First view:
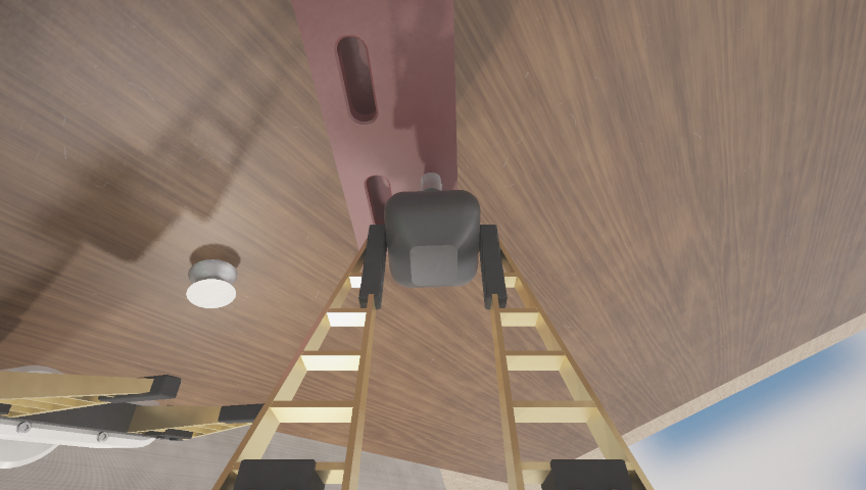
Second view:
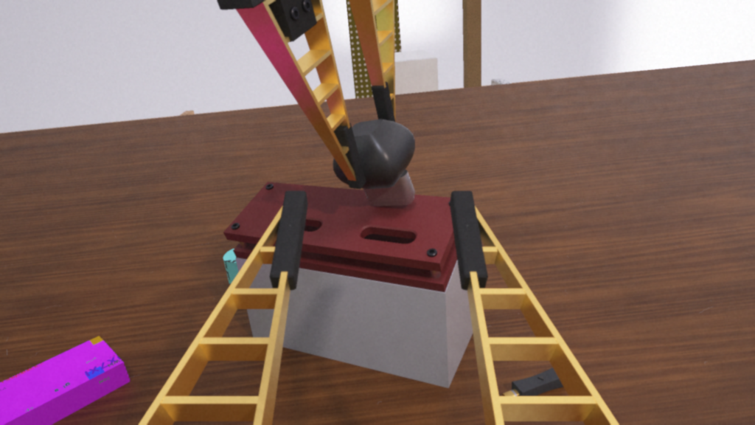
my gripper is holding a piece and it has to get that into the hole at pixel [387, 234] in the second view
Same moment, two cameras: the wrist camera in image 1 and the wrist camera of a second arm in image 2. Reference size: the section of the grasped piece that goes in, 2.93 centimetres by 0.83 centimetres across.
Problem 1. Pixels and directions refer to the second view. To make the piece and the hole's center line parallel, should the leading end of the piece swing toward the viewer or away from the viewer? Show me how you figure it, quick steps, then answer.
If it were straight, the piece would be seen about 53° from end-on
It's seen about 60° from end-on
Its rear end leans 60 - 53 = 7° away from the viewer, so its leading end points toward the viewer
Answer: Away

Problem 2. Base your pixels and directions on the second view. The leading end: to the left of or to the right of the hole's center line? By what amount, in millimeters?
7.3 mm right

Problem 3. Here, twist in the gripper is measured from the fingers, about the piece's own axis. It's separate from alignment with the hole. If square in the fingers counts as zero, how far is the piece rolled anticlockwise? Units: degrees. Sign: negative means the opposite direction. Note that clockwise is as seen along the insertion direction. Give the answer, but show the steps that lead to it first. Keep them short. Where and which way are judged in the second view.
Across its leading end, its midline runs from [375, 202] to [413, 201]
Square in the fingers, that would run from [375, 202] to [412, 201]
So it's rolled about 1° anticlockwise
Answer: +1

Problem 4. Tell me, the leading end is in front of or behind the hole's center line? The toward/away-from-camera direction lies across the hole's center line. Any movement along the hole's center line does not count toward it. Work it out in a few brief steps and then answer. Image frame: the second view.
The second view: leading end at [393, 201], hole at [387, 234]
The first view: leading end at [431, 198], hole at [381, 204]
Let g be the gap along the axis, d the offset away from the second view's camera, and s the offset to the right in the second view
s ≈ 7.3 mm
In the second view it looks 16.3 mm out along the axis: 0.76 g + 0.65 d - 0.01 s = 16.3
In the first view it looks -5.5 mm out along the axis: 0.66 g - 0.52 d + 0.54 s = -5.5
Solving: g = 2.9 mm, d = 21.8 mm
Answer: Behind

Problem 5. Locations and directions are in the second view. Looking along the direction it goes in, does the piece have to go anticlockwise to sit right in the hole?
Yes

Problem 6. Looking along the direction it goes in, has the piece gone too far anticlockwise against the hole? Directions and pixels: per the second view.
No

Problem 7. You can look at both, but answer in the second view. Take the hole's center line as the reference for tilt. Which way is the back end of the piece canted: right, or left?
It's canted left.

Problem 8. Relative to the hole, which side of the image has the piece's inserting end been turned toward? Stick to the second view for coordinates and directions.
Right
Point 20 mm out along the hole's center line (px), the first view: [376, 236]
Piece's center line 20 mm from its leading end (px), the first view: [432, 224]
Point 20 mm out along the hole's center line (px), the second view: [379, 204]
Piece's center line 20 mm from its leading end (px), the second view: [381, 171]
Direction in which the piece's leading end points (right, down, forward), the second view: [0.34, 0.79, 0.51]
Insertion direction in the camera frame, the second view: [0.20, 0.76, 0.62]
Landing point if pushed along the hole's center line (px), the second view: [394, 205]
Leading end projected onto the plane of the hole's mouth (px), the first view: [431, 194]
